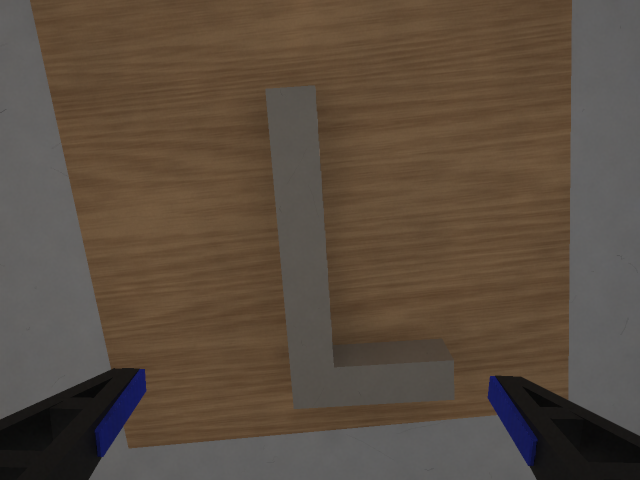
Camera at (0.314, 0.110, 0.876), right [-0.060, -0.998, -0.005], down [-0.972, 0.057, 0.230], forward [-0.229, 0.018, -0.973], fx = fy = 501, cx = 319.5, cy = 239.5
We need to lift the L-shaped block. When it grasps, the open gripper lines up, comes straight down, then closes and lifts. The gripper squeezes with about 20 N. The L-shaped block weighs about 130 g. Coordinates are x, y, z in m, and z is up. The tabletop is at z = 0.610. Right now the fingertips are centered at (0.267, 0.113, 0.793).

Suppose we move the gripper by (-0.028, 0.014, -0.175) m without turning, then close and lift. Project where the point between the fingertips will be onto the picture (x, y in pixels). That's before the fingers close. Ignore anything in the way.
(298, 266)

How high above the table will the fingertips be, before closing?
0.008 m

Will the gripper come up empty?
No.
